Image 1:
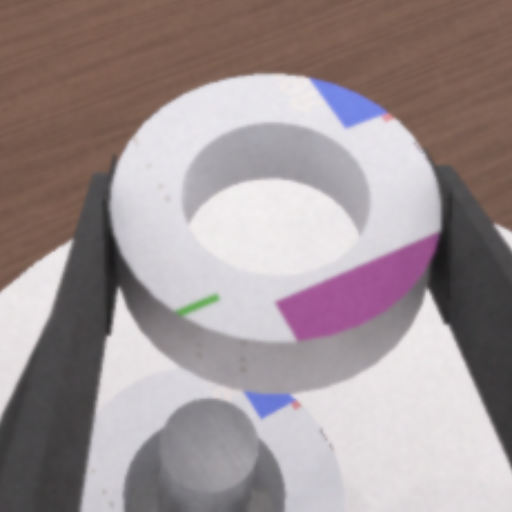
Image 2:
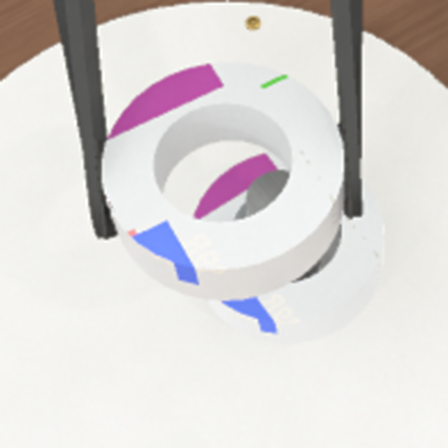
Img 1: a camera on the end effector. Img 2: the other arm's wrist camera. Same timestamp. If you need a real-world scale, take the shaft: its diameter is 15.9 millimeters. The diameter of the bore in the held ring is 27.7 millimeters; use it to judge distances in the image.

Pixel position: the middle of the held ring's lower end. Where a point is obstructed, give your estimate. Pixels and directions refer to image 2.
x=229, y=197
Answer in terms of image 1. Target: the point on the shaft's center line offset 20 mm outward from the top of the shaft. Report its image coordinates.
x=216, y=377
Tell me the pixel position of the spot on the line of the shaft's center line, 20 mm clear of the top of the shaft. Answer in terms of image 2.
x=269, y=154
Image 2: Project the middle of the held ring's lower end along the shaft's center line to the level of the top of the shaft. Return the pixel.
x=247, y=262
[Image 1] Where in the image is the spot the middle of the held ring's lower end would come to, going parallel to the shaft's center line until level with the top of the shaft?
x=257, y=356
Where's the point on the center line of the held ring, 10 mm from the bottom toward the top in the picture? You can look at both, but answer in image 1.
x=275, y=210
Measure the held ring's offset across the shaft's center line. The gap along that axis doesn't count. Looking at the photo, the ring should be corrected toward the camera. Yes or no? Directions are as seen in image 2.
No
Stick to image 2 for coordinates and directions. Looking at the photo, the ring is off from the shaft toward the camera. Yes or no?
Yes
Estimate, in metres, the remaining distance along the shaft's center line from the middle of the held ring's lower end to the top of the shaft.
0.030 m
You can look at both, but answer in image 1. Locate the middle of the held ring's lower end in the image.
x=272, y=250
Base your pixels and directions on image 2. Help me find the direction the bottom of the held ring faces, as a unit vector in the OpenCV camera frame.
[0.02, 0.43, 0.90]
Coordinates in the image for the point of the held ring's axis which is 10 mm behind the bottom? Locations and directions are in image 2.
x=224, y=171
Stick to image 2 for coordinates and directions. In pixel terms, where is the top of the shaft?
x=278, y=199
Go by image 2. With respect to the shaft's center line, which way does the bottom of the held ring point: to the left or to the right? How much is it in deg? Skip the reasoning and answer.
left, 3 deg
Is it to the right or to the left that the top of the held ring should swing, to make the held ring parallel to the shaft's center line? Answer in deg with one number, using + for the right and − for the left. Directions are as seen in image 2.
-3
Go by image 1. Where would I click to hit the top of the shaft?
x=209, y=443
